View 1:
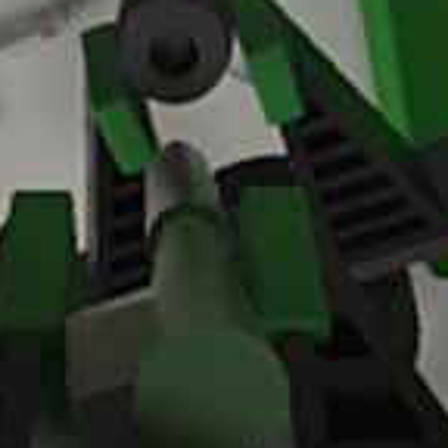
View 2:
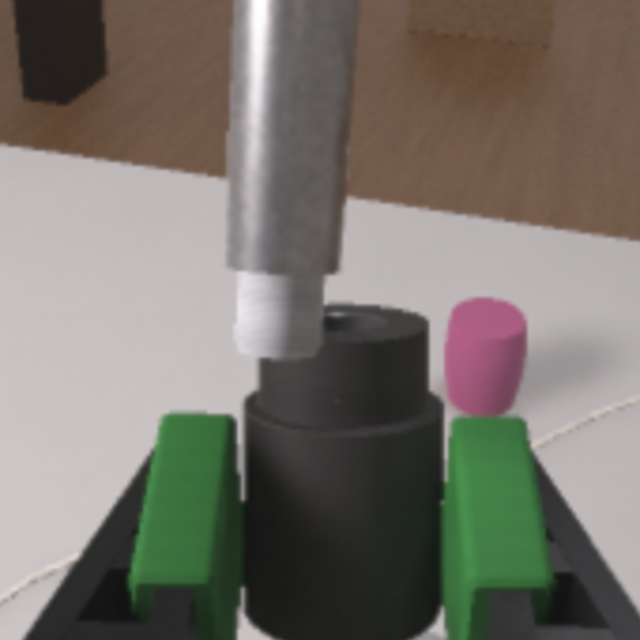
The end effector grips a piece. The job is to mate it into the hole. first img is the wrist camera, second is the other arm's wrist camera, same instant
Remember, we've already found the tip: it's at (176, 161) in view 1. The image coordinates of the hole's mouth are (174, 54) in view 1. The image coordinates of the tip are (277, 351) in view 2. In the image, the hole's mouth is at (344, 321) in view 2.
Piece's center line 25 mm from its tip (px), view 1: (185, 220)
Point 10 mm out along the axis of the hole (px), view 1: (176, 73)
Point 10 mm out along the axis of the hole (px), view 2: (344, 214)
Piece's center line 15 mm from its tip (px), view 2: (288, 161)
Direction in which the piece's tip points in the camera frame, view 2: [-0.05, 1.00, 0.03]
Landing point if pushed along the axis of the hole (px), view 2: (277, 364)
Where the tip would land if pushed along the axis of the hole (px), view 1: (176, 158)
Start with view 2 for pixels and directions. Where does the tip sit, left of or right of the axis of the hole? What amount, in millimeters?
5.6 mm left
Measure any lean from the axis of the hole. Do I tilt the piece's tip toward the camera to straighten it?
No.
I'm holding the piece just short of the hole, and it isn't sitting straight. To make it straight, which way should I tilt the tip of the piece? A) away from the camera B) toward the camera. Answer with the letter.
A
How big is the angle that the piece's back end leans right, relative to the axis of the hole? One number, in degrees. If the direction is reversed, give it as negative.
+3
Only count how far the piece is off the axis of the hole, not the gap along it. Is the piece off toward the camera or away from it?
toward
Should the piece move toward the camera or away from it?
away
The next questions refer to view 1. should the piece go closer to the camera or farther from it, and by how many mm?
closer to the camera, 16.3 mm
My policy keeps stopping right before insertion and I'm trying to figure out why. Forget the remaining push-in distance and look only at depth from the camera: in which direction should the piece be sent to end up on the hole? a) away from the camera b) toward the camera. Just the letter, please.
b
